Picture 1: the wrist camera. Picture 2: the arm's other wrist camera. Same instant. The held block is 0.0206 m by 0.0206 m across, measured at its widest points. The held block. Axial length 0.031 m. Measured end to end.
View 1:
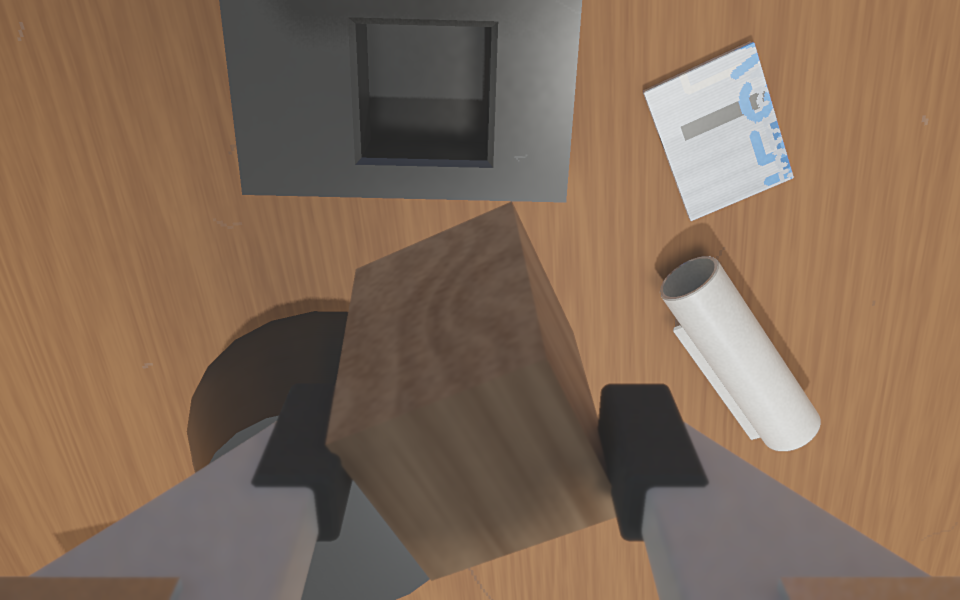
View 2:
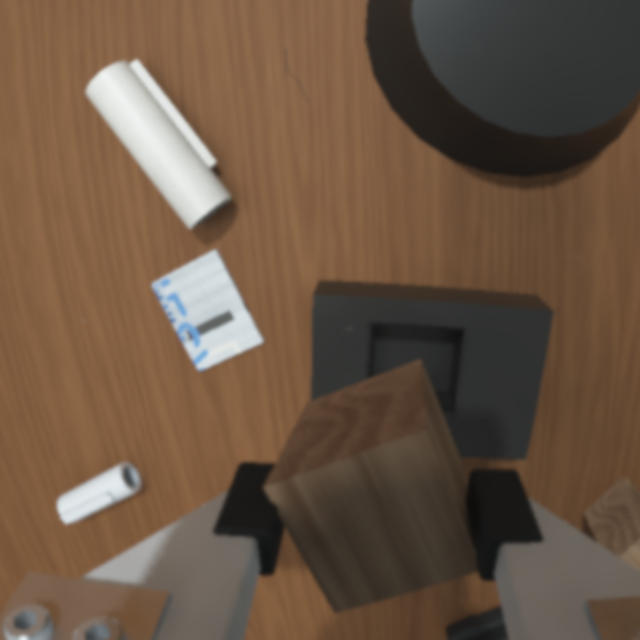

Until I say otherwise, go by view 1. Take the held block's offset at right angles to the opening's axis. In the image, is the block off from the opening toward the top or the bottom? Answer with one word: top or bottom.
bottom

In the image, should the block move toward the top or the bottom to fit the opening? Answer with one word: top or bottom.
top

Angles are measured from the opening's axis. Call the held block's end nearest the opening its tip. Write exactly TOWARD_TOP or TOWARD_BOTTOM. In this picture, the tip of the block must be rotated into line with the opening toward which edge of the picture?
TOWARD_BOTTOM

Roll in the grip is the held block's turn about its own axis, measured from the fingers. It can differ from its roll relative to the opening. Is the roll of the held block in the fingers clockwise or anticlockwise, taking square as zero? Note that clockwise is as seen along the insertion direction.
anticlockwise

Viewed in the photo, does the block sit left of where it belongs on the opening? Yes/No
No

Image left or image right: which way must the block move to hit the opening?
Image left

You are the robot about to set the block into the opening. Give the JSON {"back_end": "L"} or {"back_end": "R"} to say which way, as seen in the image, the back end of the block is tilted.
{"back_end": "R"}

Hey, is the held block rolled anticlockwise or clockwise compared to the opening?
anticlockwise

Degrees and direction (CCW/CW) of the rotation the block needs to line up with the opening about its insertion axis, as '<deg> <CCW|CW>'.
25.9 CW

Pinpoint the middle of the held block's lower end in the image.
(468, 301)

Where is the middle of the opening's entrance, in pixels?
(423, 95)

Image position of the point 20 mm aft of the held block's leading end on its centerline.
(476, 405)

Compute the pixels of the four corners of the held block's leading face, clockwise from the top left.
(355, 269), (511, 201), (573, 332), (431, 388)

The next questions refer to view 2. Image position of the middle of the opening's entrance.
(415, 371)

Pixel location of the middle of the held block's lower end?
(386, 435)

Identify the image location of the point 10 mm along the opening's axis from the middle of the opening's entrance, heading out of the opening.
(417, 386)

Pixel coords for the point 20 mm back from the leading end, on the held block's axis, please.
(380, 490)

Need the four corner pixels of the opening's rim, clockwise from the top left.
(372, 326), (464, 331), (454, 414), (367, 409)

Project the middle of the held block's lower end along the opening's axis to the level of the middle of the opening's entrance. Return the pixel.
(383, 323)

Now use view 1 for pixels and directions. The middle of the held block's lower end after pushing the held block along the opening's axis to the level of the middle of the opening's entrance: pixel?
(471, 165)

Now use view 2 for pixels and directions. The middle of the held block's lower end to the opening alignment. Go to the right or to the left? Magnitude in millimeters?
right, 7.3 mm

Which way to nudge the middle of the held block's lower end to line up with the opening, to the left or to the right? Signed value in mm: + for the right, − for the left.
7.3

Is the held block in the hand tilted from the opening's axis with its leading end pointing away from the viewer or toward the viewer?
away

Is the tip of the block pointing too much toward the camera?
No
